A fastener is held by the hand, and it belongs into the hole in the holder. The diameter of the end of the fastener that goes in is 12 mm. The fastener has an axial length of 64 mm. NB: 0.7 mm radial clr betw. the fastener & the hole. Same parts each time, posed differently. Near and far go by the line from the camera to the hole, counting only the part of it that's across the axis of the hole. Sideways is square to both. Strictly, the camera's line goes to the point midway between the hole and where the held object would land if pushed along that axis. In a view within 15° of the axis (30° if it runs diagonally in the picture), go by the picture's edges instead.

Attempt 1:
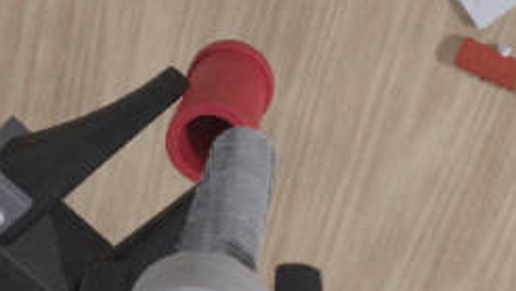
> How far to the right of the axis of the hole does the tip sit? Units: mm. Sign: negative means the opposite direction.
7
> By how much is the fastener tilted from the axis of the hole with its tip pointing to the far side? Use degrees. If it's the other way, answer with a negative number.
-1
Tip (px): (243, 156)
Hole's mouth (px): (210, 145)

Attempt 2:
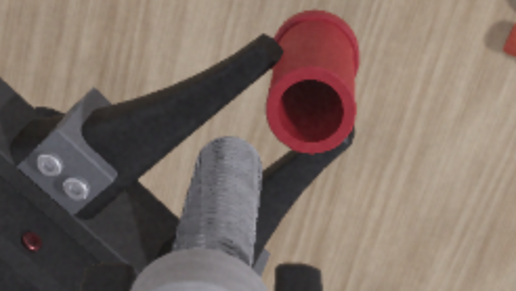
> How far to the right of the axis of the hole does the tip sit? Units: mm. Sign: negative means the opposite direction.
-13
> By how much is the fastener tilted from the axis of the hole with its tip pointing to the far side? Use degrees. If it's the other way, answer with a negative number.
2
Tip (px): (229, 166)
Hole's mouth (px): (310, 111)

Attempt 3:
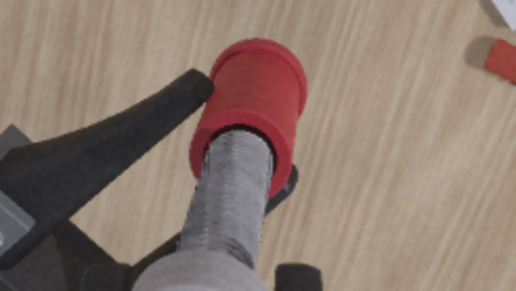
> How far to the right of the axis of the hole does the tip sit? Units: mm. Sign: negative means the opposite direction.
0
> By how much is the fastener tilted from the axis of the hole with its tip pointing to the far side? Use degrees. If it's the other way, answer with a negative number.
0
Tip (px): (240, 160)
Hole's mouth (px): (240, 159)

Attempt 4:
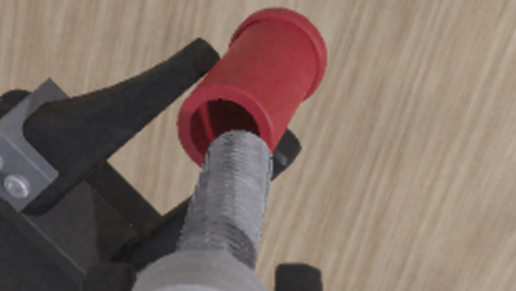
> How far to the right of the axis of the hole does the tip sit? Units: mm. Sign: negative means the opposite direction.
5
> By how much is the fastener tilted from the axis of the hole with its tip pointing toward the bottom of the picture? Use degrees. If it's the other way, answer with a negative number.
4
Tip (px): (240, 160)
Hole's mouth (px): (224, 133)

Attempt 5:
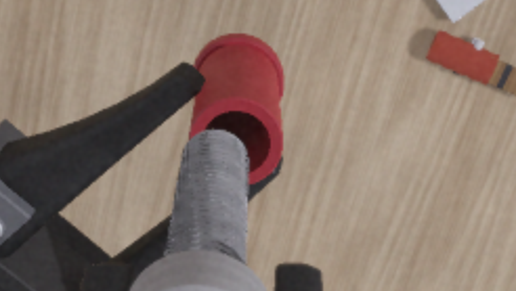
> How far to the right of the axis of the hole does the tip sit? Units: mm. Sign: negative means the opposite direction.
-4
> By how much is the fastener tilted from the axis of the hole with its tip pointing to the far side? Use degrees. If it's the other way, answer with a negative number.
0
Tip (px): (215, 159)
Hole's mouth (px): (236, 143)

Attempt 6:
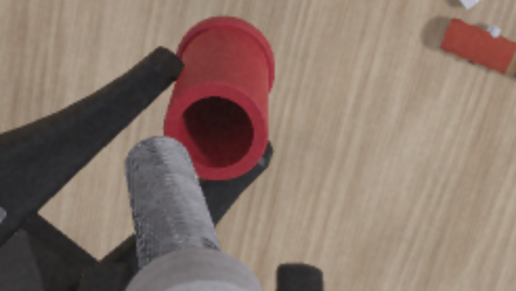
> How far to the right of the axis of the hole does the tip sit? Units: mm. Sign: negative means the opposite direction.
-9
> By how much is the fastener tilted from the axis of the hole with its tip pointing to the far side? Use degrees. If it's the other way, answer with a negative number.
3
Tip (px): (158, 166)
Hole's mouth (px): (215, 132)

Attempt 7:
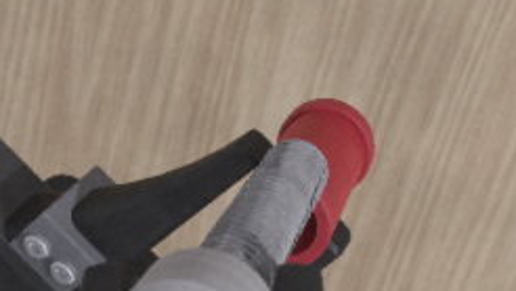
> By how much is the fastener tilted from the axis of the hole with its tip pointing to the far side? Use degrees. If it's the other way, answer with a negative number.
1
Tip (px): (296, 169)
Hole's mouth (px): (281, 224)

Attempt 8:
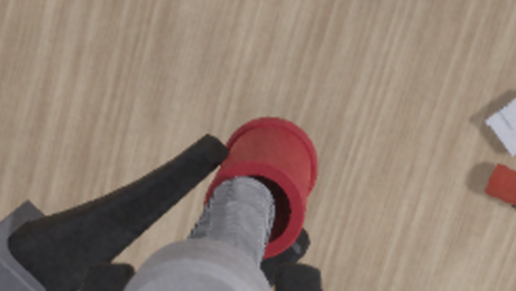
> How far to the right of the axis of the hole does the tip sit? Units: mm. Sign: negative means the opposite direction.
-2
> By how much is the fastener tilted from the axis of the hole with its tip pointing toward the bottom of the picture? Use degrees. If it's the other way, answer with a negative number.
0
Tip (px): (242, 207)
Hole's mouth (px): (254, 210)
